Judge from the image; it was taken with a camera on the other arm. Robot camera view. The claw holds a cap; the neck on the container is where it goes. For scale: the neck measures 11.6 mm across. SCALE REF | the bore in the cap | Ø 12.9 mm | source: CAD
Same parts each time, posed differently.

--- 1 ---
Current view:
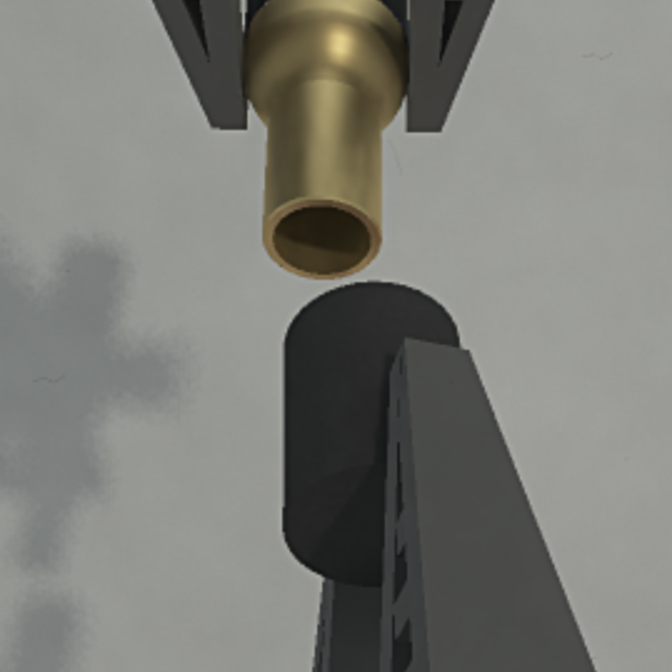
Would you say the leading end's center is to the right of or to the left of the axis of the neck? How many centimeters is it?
0.49 cm right
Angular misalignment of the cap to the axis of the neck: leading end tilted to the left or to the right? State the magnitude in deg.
2 degrees left
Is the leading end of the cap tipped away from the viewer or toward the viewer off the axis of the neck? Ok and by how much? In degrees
10 degrees away
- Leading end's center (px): (371, 348)
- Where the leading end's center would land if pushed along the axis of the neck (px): (371, 253)

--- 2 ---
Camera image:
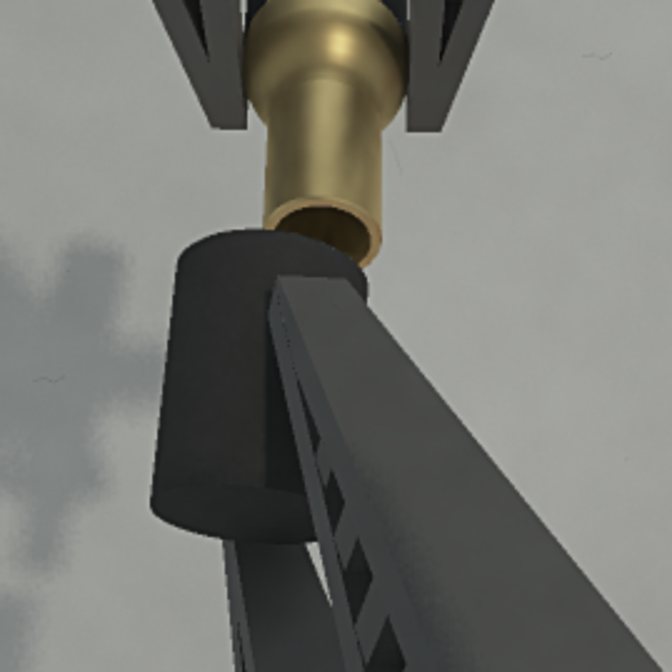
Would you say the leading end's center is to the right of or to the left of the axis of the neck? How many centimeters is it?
0.43 cm left
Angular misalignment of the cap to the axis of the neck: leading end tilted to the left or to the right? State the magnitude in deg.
3 degrees right
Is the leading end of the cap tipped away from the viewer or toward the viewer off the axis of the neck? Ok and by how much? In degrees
13 degrees toward
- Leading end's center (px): (273, 277)
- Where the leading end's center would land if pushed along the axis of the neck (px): (277, 177)

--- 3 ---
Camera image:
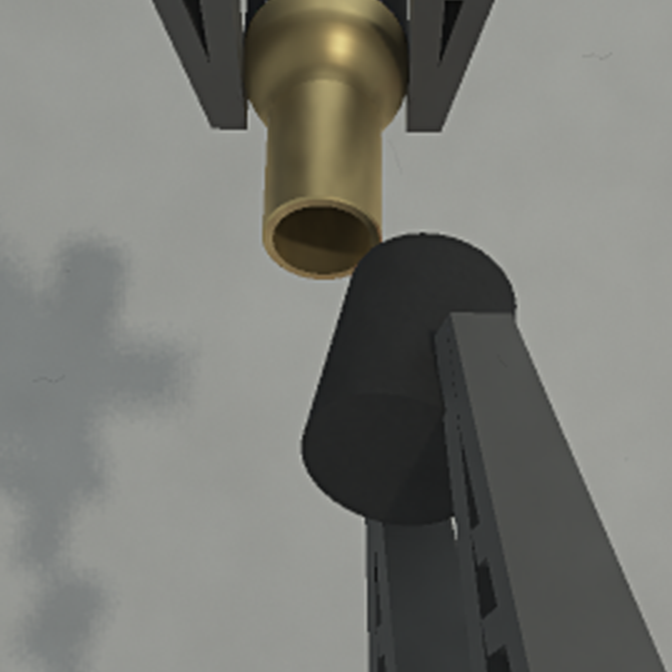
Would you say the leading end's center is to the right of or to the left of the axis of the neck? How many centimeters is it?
1.07 cm right
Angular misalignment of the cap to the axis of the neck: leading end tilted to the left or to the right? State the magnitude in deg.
11 degrees right
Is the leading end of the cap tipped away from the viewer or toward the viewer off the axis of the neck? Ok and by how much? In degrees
11 degrees away
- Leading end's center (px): (432, 302)
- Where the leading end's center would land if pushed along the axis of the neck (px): (431, 264)

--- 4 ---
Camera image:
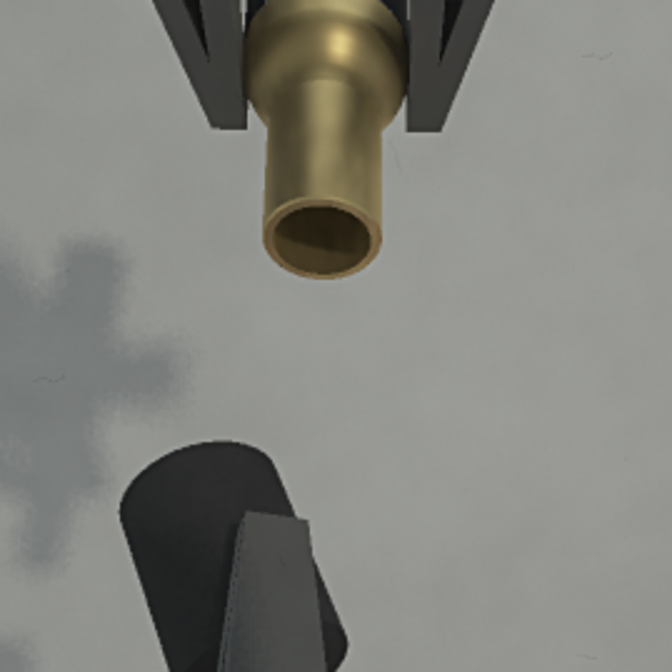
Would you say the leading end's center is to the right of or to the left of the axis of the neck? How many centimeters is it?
1.08 cm left
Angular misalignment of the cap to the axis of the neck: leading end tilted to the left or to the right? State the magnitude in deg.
20 degrees left
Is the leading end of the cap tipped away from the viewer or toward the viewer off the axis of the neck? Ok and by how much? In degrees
9 degrees away
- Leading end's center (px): (199, 495)
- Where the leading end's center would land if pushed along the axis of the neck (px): (210, 342)

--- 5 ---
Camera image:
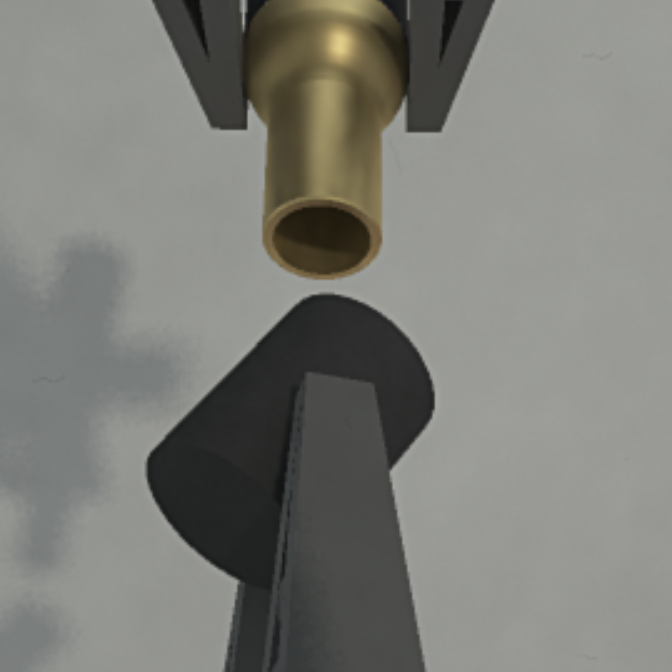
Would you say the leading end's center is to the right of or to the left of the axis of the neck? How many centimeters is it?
0.38 cm right
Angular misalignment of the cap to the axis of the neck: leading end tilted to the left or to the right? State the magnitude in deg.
32 degrees right
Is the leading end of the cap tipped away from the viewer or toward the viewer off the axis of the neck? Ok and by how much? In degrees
9 degrees away
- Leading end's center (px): (360, 367)
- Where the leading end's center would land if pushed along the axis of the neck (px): (360, 258)

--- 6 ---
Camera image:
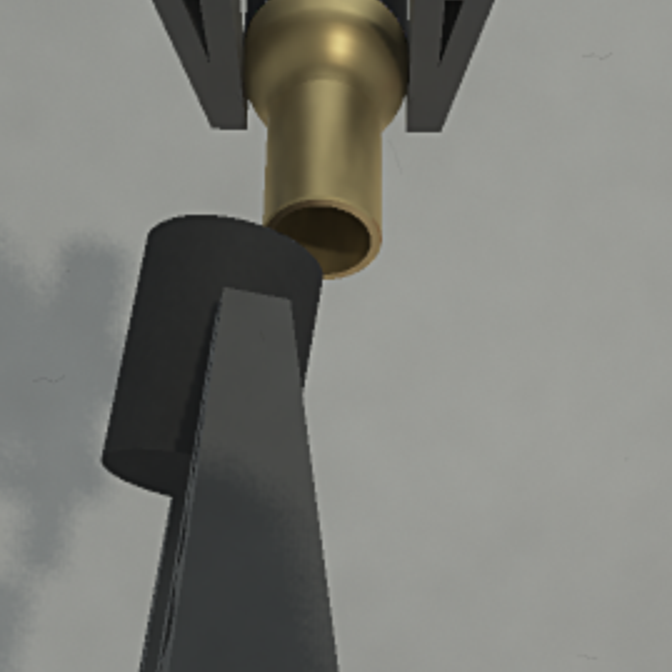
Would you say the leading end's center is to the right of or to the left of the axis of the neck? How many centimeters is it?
0.80 cm left
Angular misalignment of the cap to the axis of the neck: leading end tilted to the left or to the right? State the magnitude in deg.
7 degrees right
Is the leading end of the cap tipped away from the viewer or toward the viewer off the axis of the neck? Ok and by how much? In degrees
16 degrees toward
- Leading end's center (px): (236, 258)
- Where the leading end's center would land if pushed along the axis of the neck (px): (238, 221)

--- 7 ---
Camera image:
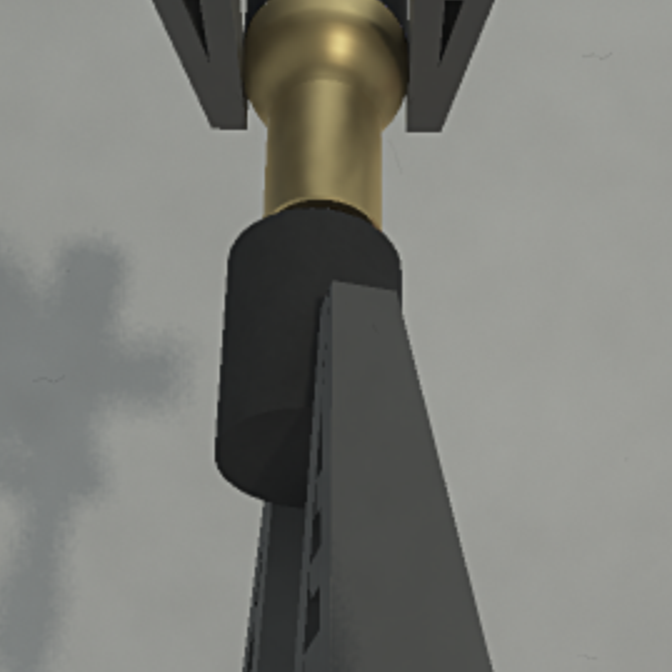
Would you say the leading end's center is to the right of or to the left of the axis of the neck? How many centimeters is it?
0.06 cm left
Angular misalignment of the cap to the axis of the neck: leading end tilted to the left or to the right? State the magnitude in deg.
0 degrees
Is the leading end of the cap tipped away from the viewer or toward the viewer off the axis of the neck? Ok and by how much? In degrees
0 degrees
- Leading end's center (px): (315, 268)
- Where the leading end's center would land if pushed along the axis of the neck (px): (315, 240)
